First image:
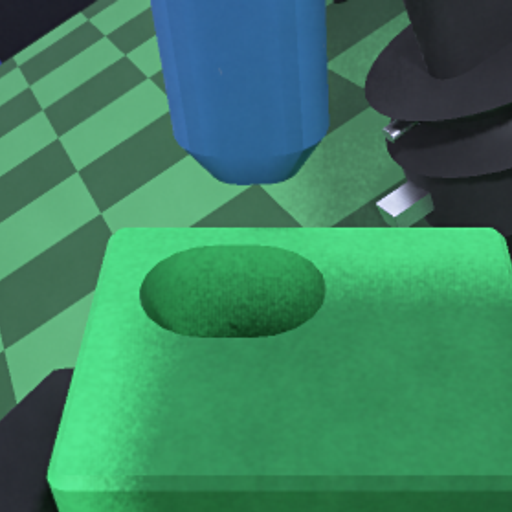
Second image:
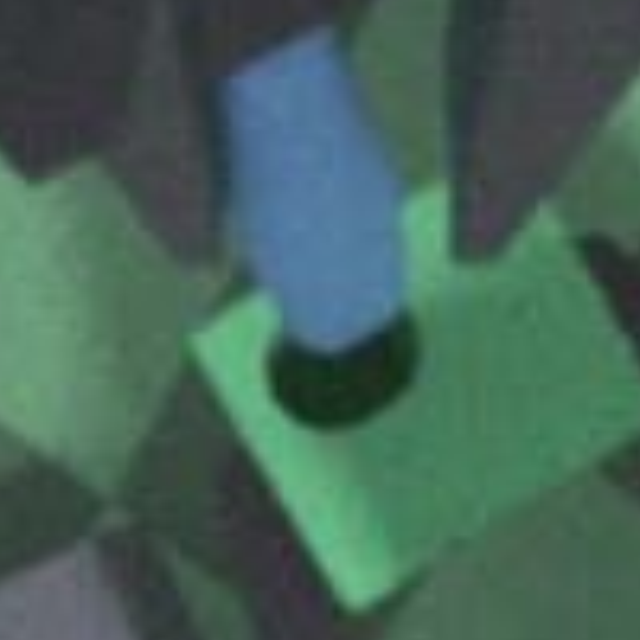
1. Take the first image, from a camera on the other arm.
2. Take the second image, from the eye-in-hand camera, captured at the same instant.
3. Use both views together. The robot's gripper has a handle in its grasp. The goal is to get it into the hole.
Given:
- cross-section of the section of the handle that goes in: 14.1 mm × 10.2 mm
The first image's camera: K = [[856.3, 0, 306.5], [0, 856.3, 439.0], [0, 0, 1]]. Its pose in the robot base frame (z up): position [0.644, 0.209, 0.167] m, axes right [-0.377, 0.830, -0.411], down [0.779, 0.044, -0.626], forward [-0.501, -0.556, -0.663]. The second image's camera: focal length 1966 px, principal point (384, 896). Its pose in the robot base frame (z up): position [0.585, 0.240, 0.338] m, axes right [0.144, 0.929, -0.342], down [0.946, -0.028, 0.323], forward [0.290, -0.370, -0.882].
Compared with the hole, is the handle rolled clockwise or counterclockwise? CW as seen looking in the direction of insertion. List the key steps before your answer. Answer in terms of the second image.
Across its leading end, its midline runs from (309, 316) to (378, 278)
Matched to the hole, that would run from (310, 318) to (377, 276)
So it's rolled about 3° clockwise
Final answer: Clockwise
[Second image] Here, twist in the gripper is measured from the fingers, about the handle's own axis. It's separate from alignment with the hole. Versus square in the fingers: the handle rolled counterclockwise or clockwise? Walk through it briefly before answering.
Across its leading end, its midline runs from (309, 316) to (378, 278)
Square in the fingers, that would run from (304, 298) to (382, 296)
So it's rolled about 27° counterclockwise
Final answer: Counterclockwise
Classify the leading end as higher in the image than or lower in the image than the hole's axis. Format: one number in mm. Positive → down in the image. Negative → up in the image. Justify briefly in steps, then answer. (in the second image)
Leading end at (343, 297), hole at (343, 357)
Gap along the axis ≈ 11.0 mm
Pushed straight in, it lands at (343, 312)
Its miss has a component of 44.6 px up in the image
Scale that way ≈ 9.08 px/mm
Offset = 44.6 / 9.08 = 4.9 mm
Final answer: -4.9
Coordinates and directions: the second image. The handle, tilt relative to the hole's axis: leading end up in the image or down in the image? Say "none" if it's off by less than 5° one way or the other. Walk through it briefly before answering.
Leading end at (343, 297)
50 mm back along its center line: (320, 218)
If it were straight, that would be at (345, 202)
The difference has a component of 16.0 px down in the image
At about 12.58 px/mm, that's 16.0 / 12.58 = 1.3 mm
Its back end leans asin(1.3 / 50) = 1° that way, so its leading end points up in the image
Final answer: none
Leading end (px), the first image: (255, 166)
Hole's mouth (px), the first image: (232, 288)
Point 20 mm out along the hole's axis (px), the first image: (217, 95)
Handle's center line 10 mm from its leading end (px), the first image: (244, 60)
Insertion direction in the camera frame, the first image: [0.00, 0.67, 0.74]
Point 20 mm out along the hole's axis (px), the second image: (343, 332)
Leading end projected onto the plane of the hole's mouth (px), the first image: (260, 263)
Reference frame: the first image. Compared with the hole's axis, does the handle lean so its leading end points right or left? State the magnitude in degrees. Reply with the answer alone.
3° right
